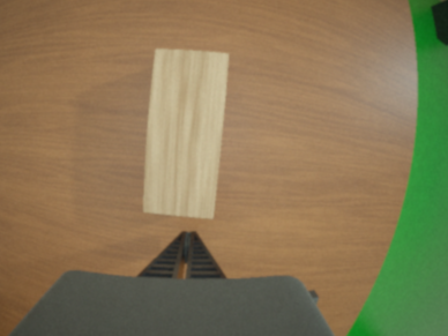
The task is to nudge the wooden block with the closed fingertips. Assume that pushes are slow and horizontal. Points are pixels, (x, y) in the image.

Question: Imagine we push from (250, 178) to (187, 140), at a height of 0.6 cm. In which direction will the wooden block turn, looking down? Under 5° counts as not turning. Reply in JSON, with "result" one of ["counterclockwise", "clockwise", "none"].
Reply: {"result": "clockwise"}
